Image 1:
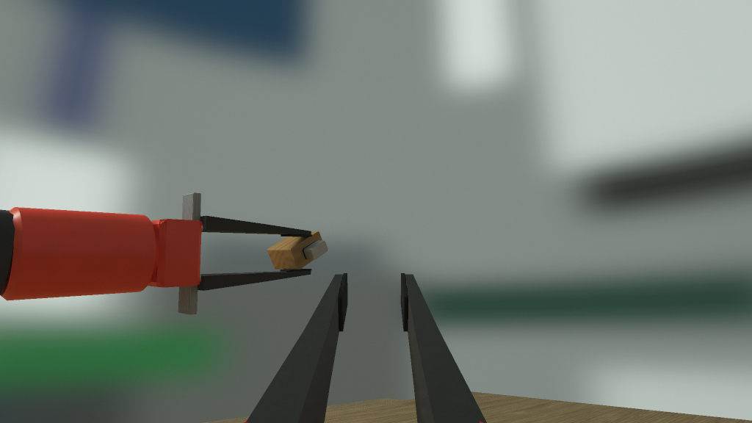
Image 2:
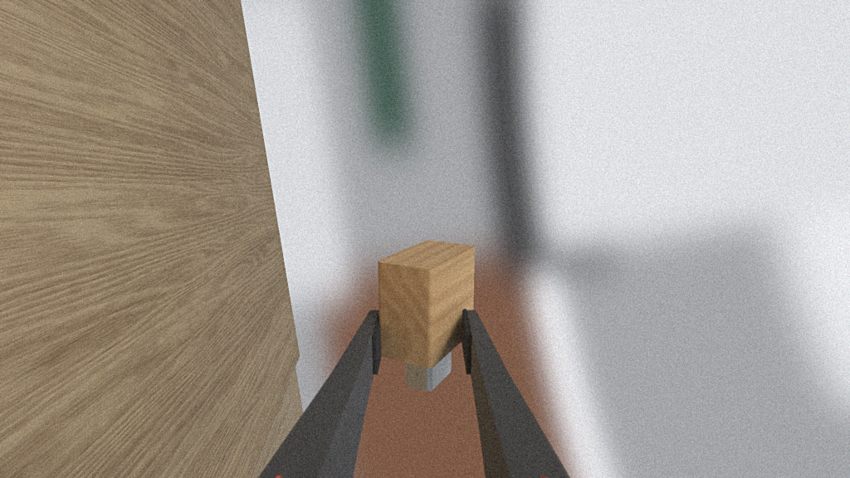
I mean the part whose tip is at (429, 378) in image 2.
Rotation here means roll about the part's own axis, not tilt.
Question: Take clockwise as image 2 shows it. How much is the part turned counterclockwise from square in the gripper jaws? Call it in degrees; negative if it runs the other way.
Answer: -27
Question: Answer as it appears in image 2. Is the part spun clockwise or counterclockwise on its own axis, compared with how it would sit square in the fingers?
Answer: Clockwise
